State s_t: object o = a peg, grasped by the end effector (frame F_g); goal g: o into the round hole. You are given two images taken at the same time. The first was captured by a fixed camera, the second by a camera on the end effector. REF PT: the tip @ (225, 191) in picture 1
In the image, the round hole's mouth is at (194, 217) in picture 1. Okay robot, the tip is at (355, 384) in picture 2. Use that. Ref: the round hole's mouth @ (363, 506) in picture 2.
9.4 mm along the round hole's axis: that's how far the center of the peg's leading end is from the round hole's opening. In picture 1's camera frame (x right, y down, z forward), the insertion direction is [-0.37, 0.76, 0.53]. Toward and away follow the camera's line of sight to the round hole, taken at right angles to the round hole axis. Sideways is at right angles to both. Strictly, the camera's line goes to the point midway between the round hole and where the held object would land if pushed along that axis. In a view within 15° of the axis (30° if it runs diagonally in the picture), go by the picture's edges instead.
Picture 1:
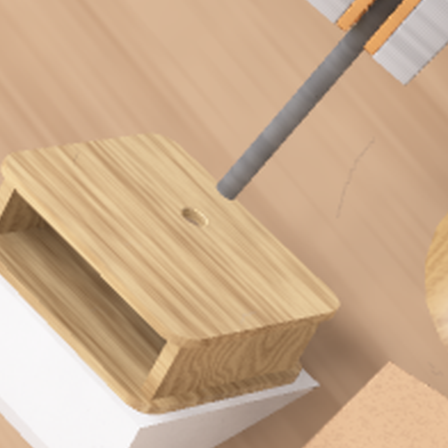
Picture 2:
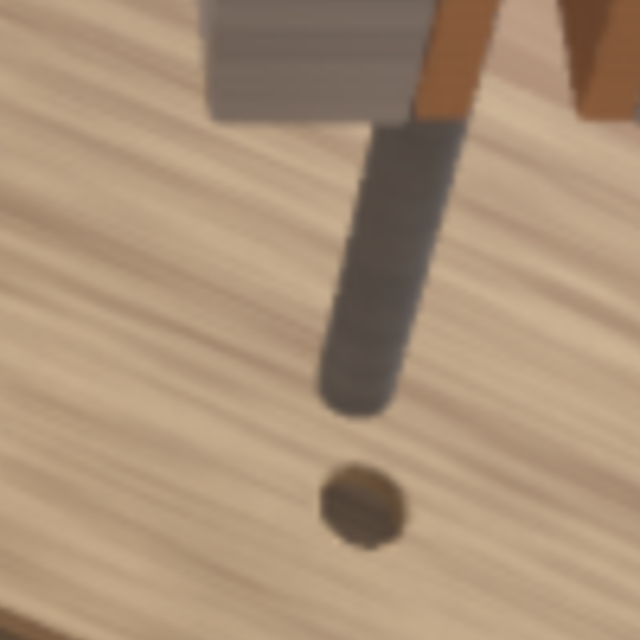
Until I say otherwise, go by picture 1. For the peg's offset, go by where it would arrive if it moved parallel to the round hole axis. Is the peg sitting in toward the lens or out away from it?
in

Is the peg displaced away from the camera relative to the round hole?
No

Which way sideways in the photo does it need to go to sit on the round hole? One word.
left

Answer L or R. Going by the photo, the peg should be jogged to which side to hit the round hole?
L

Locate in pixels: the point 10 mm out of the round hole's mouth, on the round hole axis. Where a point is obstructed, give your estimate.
(216, 176)

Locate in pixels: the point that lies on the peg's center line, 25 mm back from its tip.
(304, 100)

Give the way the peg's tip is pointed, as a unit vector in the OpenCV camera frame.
[-0.53, 0.66, 0.54]

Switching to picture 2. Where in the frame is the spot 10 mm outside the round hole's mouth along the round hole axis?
(420, 420)

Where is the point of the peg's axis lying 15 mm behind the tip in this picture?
(392, 238)

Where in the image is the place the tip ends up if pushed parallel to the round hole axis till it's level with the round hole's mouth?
(305, 466)

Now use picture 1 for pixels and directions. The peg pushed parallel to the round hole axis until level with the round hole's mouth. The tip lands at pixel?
(204, 230)

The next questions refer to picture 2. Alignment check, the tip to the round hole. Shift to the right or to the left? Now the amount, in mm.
4.0 mm right

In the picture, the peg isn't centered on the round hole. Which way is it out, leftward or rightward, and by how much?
Leftward, 4.0 mm
